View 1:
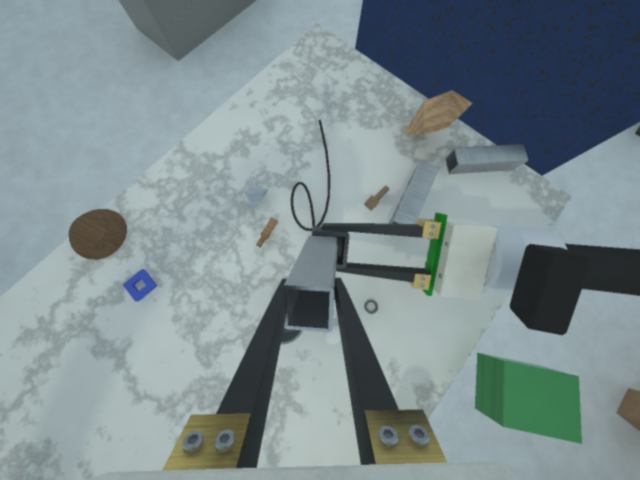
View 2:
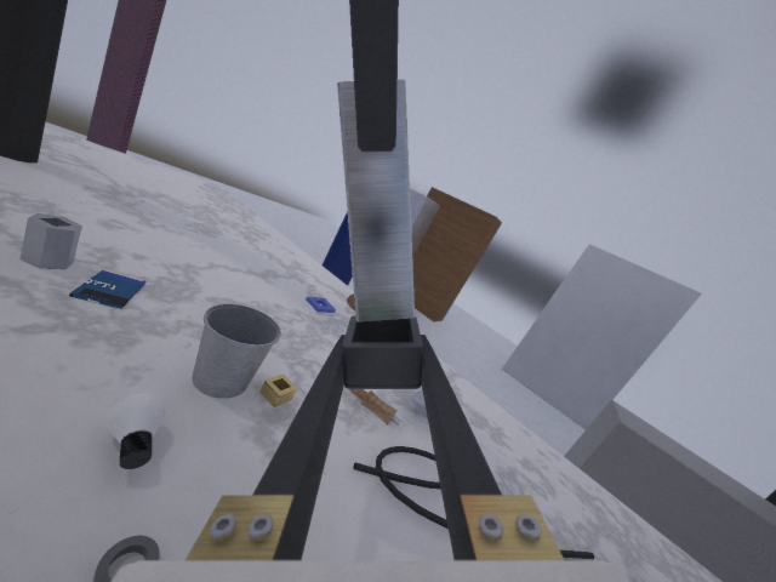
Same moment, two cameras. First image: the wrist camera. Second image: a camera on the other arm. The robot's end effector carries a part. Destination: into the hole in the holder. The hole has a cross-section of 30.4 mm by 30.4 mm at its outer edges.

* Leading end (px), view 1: [322, 250]
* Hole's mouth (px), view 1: [329, 250]
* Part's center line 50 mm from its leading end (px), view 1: [317, 270]
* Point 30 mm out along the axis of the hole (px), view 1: [331, 259]
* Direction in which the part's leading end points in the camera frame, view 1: [0.09, -0.28, 0.95]
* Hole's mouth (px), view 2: [383, 329]
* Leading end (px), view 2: [384, 312]
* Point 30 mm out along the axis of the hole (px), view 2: [382, 274]
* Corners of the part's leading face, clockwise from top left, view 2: [358, 306], [408, 303], [415, 318], [355, 322]
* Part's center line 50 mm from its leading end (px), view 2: [379, 218]
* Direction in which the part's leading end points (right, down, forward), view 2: [0.06, 0.98, 0.20]
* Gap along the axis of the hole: 6.7 mm
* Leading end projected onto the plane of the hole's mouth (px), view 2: [384, 323]
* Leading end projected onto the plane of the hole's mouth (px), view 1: [322, 248]
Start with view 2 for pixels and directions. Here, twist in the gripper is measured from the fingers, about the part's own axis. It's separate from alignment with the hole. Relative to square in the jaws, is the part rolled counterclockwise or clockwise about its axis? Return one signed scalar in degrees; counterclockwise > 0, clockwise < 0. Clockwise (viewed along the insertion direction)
-2
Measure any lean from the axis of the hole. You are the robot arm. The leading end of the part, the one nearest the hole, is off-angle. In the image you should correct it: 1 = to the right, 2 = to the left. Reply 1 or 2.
2
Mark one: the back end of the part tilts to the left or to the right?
left
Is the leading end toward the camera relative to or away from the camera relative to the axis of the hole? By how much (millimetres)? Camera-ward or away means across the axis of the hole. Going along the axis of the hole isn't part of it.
Away, 7.8 mm
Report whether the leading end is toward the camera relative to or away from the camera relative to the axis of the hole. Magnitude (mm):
Away, 7.8 mm
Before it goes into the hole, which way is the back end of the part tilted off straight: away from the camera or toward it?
The back end is tilted 6° away from the camera.
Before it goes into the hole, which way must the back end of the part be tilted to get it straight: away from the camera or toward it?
The back end must be tilted 6° toward the camera.
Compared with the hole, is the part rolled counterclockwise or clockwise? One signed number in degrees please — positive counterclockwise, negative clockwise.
+3
